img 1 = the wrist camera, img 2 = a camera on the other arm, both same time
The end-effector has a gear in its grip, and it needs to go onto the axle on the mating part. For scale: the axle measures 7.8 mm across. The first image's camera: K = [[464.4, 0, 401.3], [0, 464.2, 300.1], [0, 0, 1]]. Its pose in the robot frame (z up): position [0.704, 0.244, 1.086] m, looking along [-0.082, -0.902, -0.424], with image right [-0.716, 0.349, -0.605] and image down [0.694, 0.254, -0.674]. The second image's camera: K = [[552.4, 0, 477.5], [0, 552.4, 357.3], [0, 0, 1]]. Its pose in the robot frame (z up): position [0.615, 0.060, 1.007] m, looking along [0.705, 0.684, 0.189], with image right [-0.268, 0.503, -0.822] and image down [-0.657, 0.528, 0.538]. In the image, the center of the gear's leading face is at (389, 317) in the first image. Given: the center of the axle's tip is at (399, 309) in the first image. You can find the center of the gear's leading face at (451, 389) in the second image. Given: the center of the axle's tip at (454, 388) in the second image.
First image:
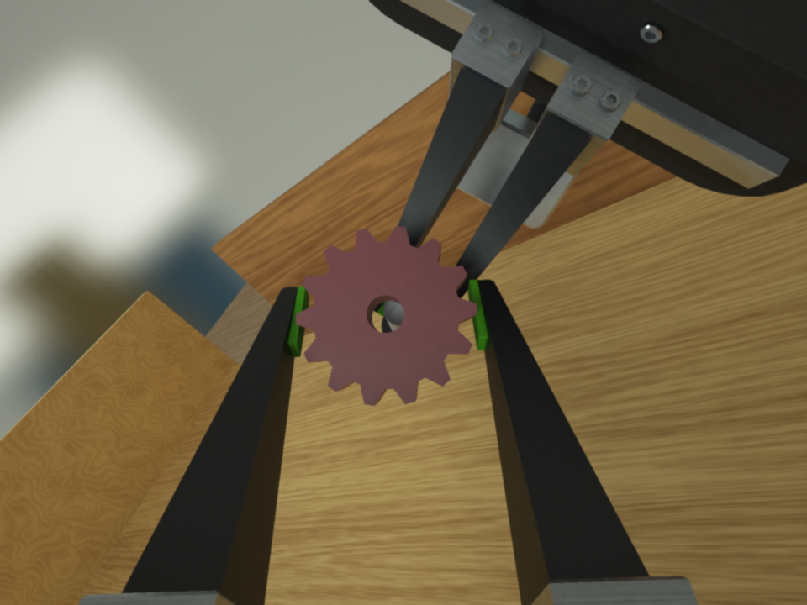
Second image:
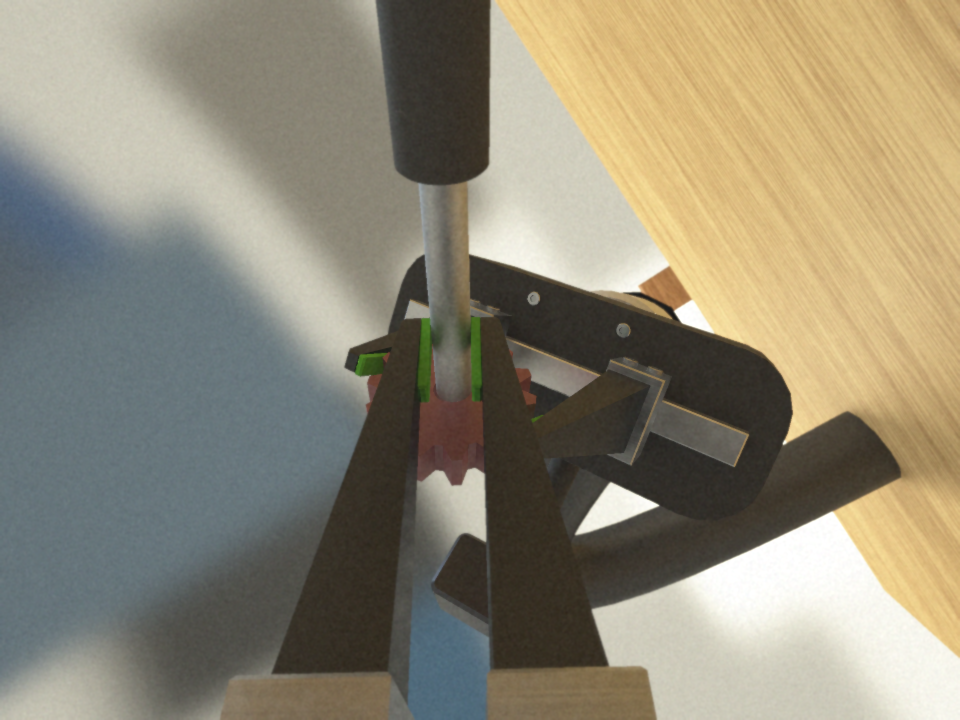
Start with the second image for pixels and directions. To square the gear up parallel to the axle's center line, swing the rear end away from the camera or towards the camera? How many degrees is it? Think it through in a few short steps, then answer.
Leading end at (451, 389)
10 mm back along its center line: (451, 417)
If it were straight, that would be at (452, 418)
The difference has a component of 1.0 px away from the camera
At about 3.18 px/mm, that's 1.0 / 3.18 = 0.3 mm
Its rear end leans asin(0.3 / 10) = 2° that way, so its leading end points towards the camera
Final answer: towards, 2°
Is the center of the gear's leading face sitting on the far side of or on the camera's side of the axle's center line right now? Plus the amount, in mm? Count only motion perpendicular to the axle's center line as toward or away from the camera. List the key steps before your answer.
Leading end at (451, 389), axle at (454, 388)
Gap along the axis ≈ 3.6 mm
Pushed straight on, it lands at (450, 378)
Its miss has a component of 10.6 px away from the camera
Scale that way ≈ 3.25 px/mm
Offset = 10.6 / 3.25 = 3.3 mm
Final answer: far side, 3.3 mm
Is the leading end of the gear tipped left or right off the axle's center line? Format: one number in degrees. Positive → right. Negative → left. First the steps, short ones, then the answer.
Leading end at (451, 389)
10 mm back along its center line: (451, 417)
If it were straight, that would be at (452, 418)
The difference has a component of 1.6 px left
At about 4.18 px/mm, that's 1.6 / 4.18 = 0.4 mm
Its rear end leans asin(0.4 / 10) = 2° that way, so its leading end points right
Final answer: 2
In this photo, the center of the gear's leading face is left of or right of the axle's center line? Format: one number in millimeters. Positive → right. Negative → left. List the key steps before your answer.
Leading end at (451, 389), axle at (454, 388)
Gap along the axis ≈ 3.6 mm
Pushed straight on, it lands at (450, 378)
Its miss has a component of 3.0 px left
Scale that way ≈ 4.54 px/mm
Offset = 3.0 / 4.54 = 0.7 mm
Final answer: -0.7
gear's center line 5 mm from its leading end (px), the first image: (387, 315)
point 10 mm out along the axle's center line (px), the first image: (399, 304)
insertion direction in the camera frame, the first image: [0.01, 0.13, 0.99]
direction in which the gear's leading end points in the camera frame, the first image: [0.06, 0.12, 0.99]
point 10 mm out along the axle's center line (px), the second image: (455, 418)
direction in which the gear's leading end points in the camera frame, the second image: [0.03, -0.71, -0.70]
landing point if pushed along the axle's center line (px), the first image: (389, 319)
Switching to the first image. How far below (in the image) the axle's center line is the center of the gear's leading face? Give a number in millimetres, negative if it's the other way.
2.3
